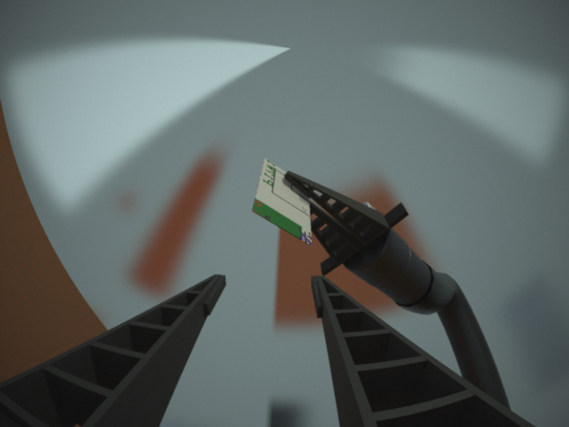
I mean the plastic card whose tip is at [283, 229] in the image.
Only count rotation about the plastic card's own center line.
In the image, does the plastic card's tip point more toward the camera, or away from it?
Toward

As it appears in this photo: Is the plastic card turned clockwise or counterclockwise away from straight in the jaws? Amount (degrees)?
4.7° counterclockwise

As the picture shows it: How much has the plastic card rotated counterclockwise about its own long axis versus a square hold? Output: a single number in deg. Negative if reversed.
+4.7

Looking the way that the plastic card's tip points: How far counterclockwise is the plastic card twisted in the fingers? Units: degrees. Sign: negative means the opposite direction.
-4.7
